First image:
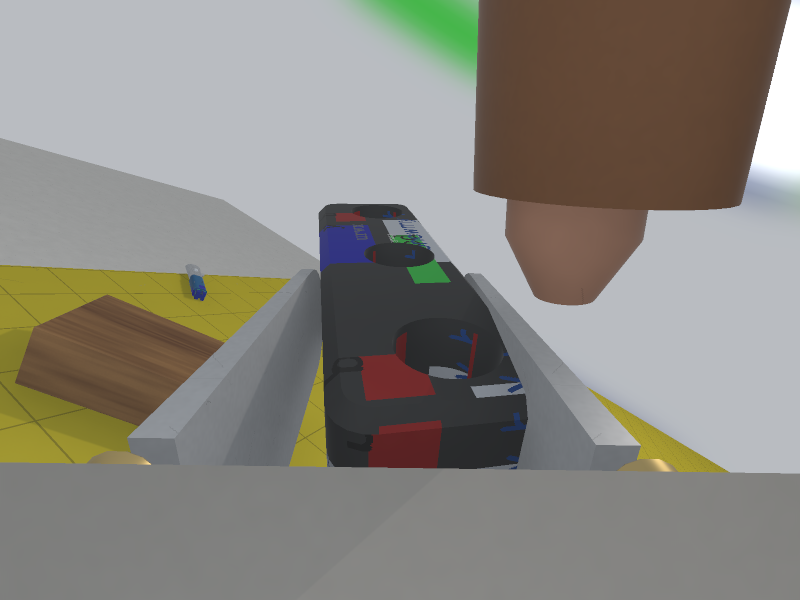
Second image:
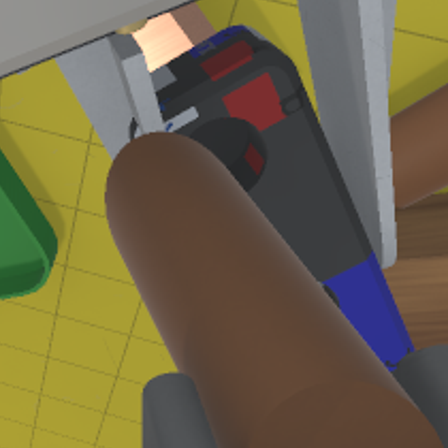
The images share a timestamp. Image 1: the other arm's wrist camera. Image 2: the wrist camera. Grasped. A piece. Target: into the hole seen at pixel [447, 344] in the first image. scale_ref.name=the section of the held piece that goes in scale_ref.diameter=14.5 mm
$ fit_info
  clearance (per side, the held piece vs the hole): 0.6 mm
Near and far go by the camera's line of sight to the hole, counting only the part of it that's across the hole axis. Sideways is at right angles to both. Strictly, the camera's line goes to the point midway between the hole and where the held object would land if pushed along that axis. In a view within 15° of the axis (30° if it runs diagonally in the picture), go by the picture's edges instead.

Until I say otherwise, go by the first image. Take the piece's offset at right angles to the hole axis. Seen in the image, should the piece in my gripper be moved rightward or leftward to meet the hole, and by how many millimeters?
Leftward, 13.3 mm

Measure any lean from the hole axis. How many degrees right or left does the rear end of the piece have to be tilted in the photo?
6° right.

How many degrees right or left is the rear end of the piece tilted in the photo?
6° left.

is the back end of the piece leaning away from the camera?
yes

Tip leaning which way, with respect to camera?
Toward the camera.
